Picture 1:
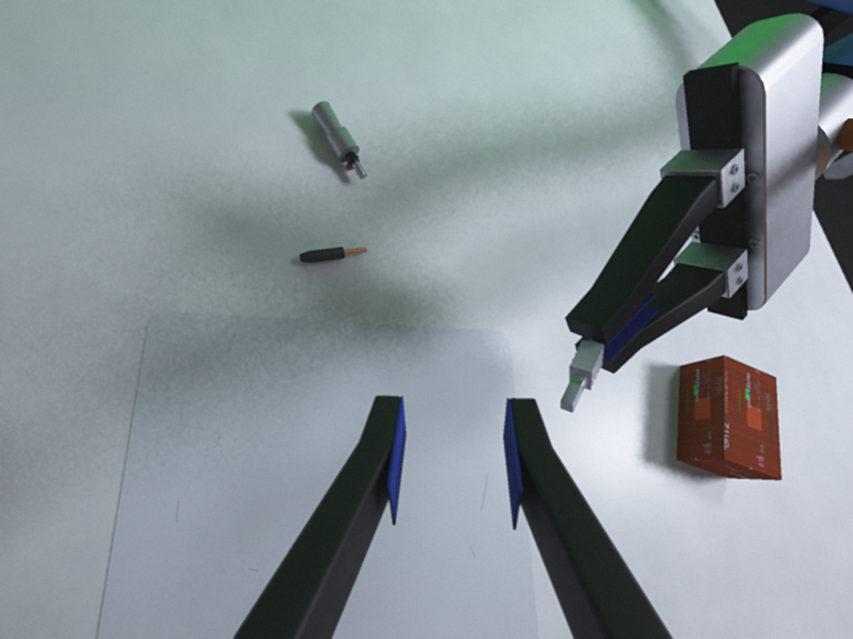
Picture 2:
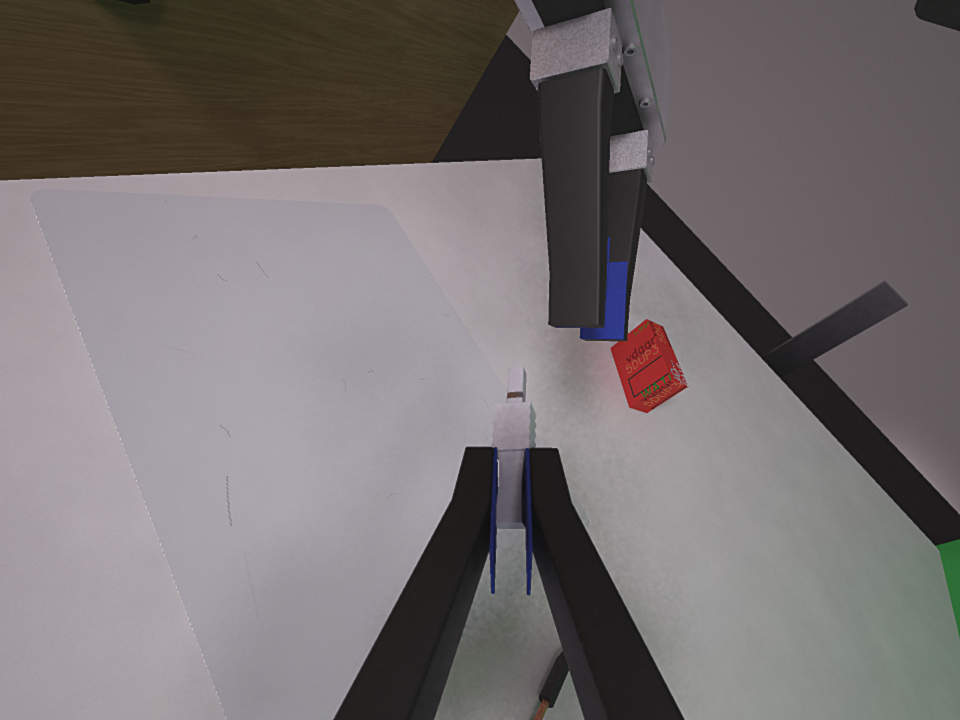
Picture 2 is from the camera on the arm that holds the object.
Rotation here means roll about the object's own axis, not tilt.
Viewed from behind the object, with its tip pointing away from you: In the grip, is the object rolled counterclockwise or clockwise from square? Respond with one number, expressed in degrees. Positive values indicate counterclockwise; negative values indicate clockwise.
14

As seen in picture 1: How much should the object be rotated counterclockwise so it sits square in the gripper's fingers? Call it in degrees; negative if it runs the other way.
14
